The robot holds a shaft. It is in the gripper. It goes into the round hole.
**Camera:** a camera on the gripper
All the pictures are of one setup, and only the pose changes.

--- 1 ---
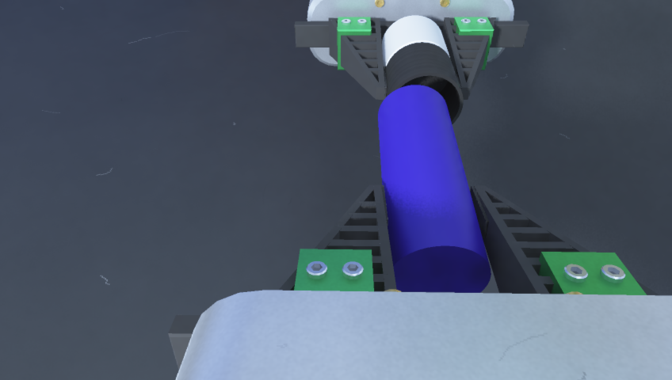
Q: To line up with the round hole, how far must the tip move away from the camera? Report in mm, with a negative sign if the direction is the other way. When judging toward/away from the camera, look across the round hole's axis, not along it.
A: 4.0
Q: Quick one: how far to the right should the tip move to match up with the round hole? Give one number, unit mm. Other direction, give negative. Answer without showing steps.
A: 5.9
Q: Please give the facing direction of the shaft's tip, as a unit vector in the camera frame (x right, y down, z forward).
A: [0.03, -0.68, 0.74]

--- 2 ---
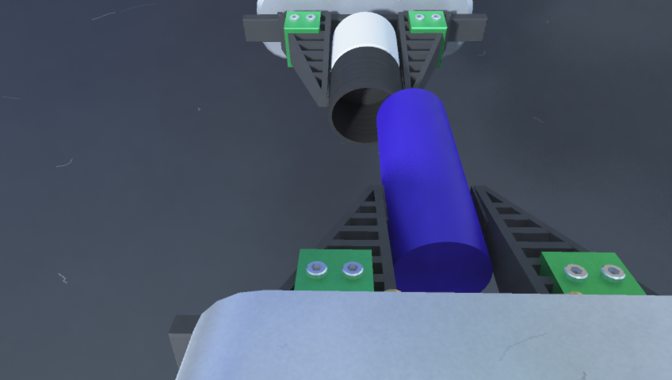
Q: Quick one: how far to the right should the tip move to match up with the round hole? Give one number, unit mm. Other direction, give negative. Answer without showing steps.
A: -17.9
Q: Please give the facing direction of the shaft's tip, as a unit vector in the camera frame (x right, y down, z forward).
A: [0.02, -0.65, 0.76]
